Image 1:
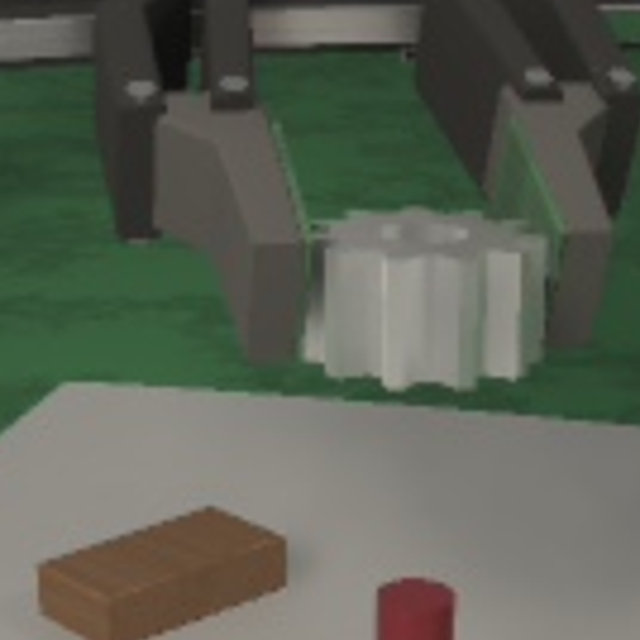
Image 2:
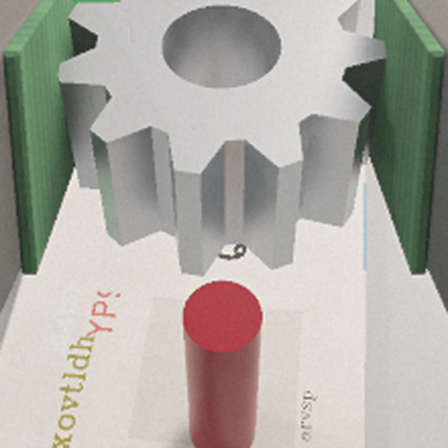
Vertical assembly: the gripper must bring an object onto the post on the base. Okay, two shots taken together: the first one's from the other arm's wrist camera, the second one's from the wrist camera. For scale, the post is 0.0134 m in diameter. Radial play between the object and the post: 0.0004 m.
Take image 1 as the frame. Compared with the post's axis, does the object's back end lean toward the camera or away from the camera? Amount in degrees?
0 degrees
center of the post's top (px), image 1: [415, 594]
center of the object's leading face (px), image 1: [421, 353]
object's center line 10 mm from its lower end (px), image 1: [422, 292]
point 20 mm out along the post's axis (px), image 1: [418, 483]
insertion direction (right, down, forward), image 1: [0.02, 0.88, 0.48]
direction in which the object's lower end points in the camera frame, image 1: [0.02, 0.88, 0.48]
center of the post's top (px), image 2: [222, 315]
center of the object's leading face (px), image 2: [221, 151]
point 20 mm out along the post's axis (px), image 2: [222, 247]
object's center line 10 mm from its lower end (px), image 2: [221, 100]
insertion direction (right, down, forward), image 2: [0.00, 0.69, 0.72]
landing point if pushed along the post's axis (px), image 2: [222, 313]
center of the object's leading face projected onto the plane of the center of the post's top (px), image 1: [416, 595]
